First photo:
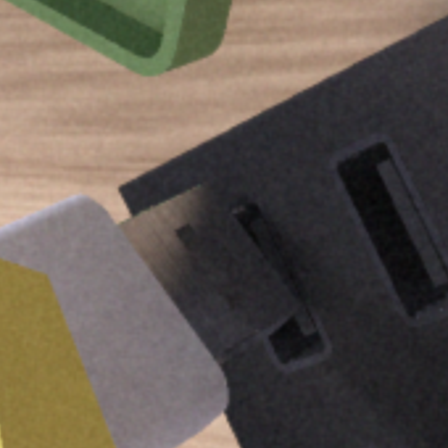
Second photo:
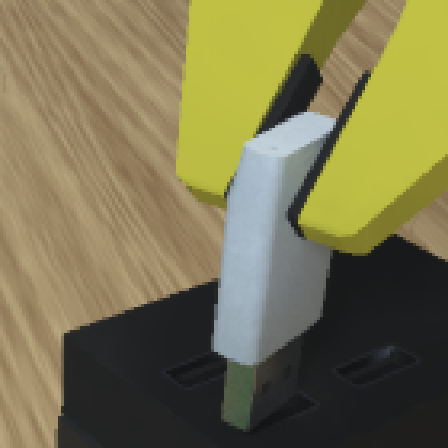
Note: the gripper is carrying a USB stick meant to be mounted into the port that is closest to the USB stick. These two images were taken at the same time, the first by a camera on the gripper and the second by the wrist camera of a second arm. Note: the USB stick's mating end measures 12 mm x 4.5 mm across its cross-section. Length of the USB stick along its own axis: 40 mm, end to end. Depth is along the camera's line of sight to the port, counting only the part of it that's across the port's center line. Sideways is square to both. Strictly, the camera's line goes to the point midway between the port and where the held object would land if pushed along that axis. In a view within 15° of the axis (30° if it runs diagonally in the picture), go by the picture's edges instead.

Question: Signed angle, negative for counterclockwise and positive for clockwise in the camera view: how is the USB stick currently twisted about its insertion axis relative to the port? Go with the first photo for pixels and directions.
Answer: -15°

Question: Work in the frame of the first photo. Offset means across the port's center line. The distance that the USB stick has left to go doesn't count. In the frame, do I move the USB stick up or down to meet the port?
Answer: down
